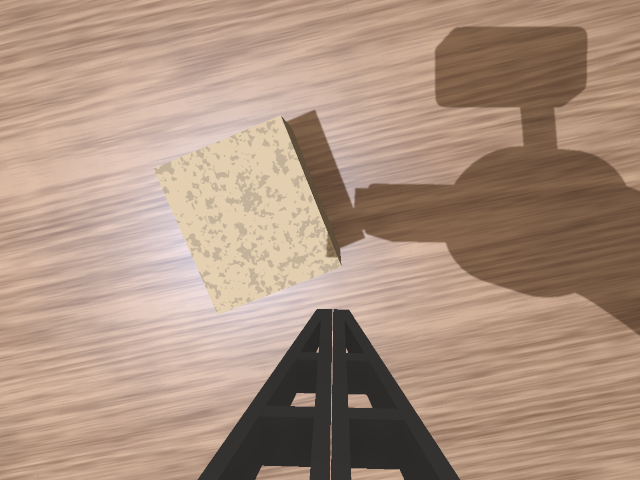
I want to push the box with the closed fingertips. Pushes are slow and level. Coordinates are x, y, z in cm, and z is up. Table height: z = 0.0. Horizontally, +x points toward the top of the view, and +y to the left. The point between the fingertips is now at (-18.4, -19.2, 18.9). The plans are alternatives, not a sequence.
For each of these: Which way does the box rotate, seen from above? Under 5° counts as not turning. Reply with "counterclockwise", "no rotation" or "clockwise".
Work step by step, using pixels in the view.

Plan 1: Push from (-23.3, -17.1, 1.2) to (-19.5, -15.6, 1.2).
Center of mass: (258, 213)
Path: (302, 310) to (279, 254)
Looking along the push, its line passes 0.1 cm left of the center of mass.
That leaves almost no lever to turn it.
Answer: no rotation

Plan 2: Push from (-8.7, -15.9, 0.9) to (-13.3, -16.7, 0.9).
Center of mass: (258, 213)
Path: (283, 84) to (296, 159)
Looking along the push, its line passes 2.7 cm left of the center of mass.
Pushing on the left turns it clockwise.
Answer: clockwise

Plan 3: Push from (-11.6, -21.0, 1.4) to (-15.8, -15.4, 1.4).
Center of mass: (258, 213)
Path: (363, 130) to (276, 198)
Looking along the push, its line passes 0.1 cm right of the center of mass.
That leaves almost no lever to turn it.
Answer: no rotation

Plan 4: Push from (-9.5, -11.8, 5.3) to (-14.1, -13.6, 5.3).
Center of mass: (258, 213)
Path: (199, 84) to (234, 169)
Looking along the push, its line passes 0.1 cm left of the center of mass.
That leaves almost no lever to turn it.
Answer: no rotation
